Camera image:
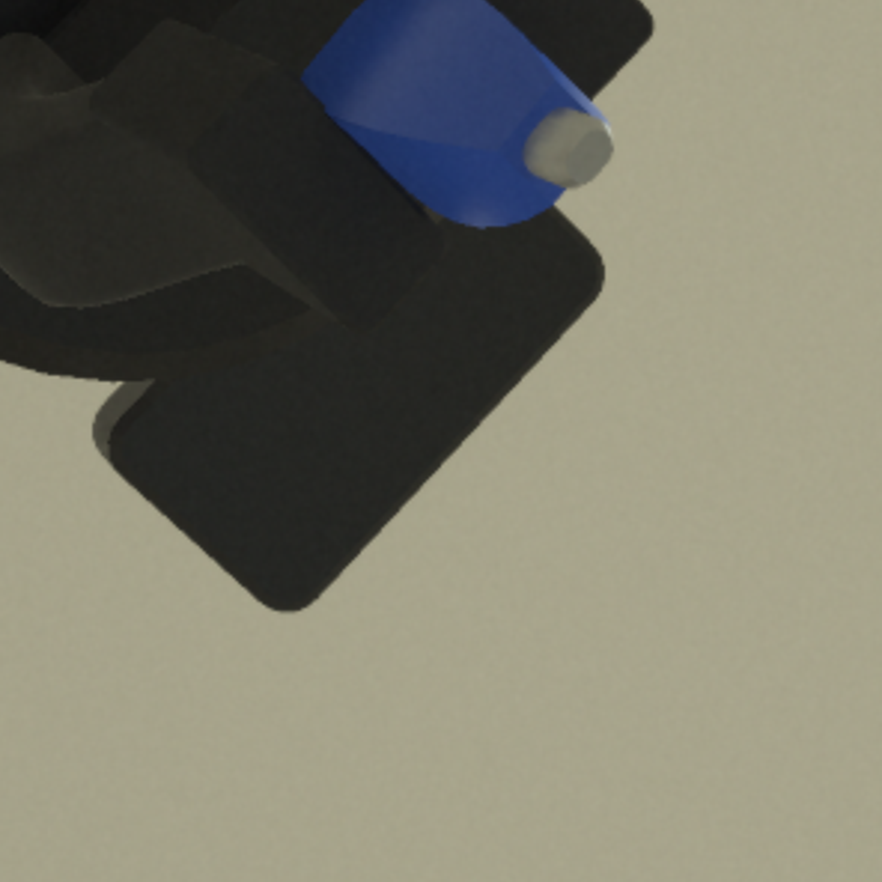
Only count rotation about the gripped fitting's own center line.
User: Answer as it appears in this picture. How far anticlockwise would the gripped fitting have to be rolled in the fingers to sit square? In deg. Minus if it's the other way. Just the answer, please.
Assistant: -4
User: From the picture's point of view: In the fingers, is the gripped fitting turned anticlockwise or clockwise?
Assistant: anticlockwise
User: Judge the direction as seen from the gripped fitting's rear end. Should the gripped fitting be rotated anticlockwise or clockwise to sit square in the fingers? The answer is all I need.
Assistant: anticlockwise
